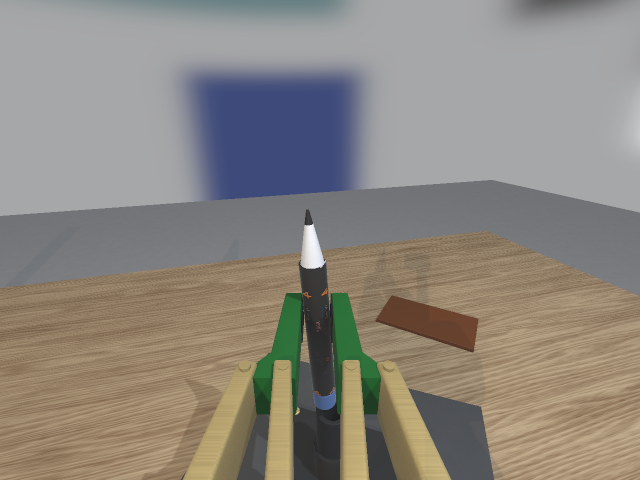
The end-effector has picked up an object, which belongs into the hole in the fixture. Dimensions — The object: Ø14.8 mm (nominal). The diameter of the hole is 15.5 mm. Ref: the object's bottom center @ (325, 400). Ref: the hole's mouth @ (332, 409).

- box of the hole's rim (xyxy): [321, 399, 343, 419]
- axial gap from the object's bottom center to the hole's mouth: 14.9 mm
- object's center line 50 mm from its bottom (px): (319, 342)
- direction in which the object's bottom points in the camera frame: [0.08, 0.92, 0.39]

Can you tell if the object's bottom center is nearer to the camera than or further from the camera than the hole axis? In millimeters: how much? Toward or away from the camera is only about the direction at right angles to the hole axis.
nearer, 6.0 mm

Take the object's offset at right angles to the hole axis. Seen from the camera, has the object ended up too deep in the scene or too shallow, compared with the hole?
Too shallow

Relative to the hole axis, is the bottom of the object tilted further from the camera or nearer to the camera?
further

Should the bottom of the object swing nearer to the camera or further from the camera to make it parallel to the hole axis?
nearer
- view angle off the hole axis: 39.2°
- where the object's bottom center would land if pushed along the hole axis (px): (325, 416)

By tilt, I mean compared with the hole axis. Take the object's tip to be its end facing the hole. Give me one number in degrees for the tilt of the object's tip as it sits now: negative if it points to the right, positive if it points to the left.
-3.2°

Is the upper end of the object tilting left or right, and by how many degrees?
Left, 3.2 degrees
